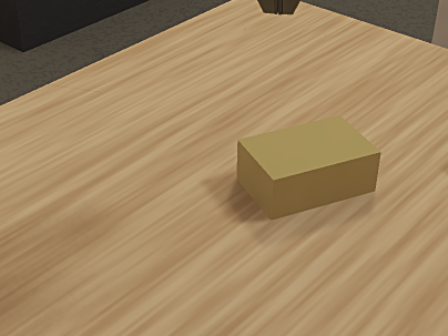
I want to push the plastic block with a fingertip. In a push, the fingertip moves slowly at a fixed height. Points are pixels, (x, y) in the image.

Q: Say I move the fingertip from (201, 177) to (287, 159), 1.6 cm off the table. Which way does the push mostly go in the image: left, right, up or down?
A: right

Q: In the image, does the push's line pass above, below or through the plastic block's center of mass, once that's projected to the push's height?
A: Through it

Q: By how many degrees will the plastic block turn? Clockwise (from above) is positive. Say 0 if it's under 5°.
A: 0
